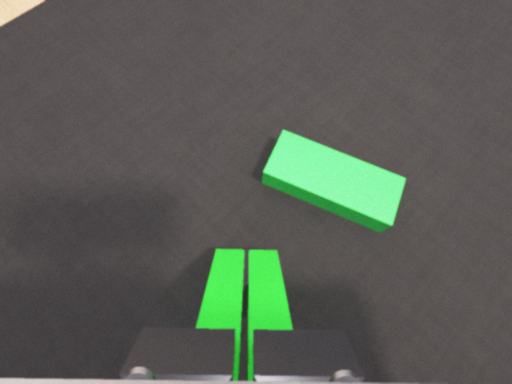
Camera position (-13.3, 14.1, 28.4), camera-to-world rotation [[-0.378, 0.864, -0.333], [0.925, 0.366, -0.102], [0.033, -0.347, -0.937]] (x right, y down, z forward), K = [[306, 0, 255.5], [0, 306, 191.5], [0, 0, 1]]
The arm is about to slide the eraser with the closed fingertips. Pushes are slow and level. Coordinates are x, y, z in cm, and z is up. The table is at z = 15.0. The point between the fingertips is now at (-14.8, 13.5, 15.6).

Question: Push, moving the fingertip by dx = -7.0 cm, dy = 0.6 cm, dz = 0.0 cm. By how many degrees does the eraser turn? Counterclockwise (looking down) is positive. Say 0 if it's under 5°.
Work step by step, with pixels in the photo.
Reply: The push goes from (246, 263) to (313, 131).
In the photo, it goes mostly up.
The center of mass is at (331, 180).
The push's line passes left of the center of mass.
Pushing up, left of the center of mass, turns it clockwise.
Answer: -61

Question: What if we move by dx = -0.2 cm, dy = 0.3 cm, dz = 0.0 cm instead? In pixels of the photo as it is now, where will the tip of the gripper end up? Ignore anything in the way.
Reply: (254, 261)

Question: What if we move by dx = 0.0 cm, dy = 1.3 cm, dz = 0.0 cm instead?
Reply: (276, 276)

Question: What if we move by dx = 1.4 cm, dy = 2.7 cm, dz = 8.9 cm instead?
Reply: (418, 373)

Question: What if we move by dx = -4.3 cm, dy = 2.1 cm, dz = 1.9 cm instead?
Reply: (337, 176)
